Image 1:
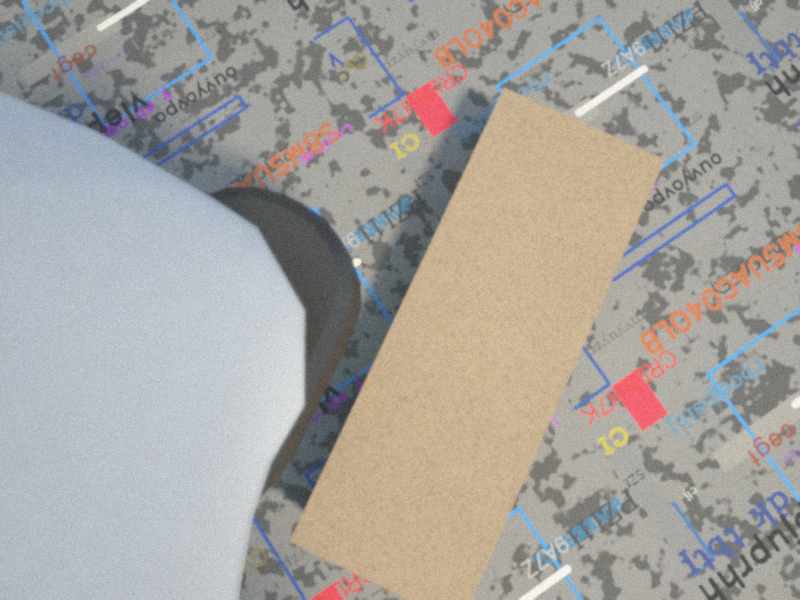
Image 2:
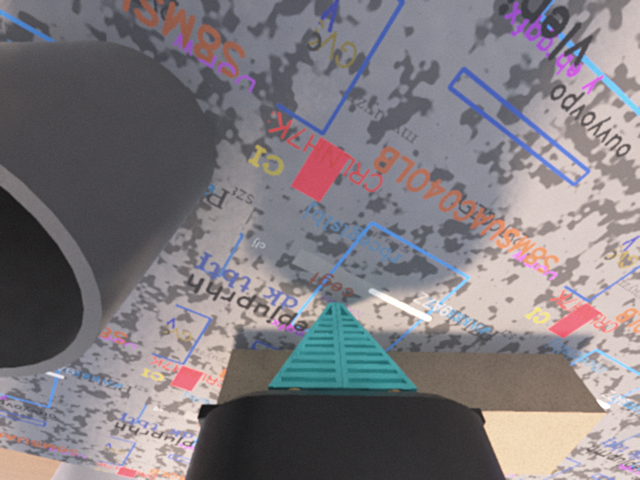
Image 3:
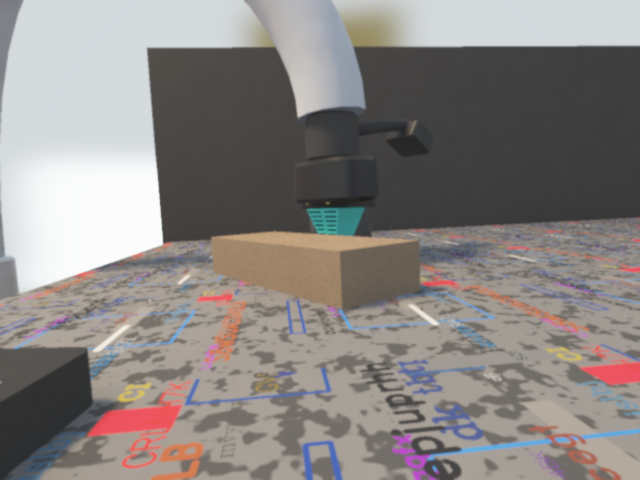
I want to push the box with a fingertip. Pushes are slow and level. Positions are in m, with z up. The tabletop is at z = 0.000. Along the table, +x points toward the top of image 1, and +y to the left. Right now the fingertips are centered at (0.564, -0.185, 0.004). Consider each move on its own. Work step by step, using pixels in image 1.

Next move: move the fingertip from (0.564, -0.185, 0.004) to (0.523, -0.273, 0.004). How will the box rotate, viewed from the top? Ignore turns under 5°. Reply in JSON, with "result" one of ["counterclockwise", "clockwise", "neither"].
Center of mass: (477, 344)
Path: (287, 355) to (477, 446)
Looking along the push, its line passes 0.041 m right of the center of mass.
Pushing on the right turns it counterclockwise.
Answer: {"result": "counterclockwise"}

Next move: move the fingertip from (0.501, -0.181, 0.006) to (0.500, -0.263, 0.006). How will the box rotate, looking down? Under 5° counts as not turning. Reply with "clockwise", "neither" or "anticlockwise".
Center of mass: (477, 344)
Path: (273, 497) to (457, 499)
Looking along the push, its line passes 0.069 m right of the center of mass.
Pushing on the right turns it counterclockwise.
Answer: anticlockwise

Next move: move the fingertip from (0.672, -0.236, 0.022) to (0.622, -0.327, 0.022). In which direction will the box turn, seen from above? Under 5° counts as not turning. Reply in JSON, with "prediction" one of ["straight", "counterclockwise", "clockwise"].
Center of mass: (477, 344)
Path: (395, 113) to (604, 223)
Looking along the push, its line passes 0.073 m left of the center of mass.
Pushing on the left turns it clockwise.
Answer: {"prediction": "clockwise"}
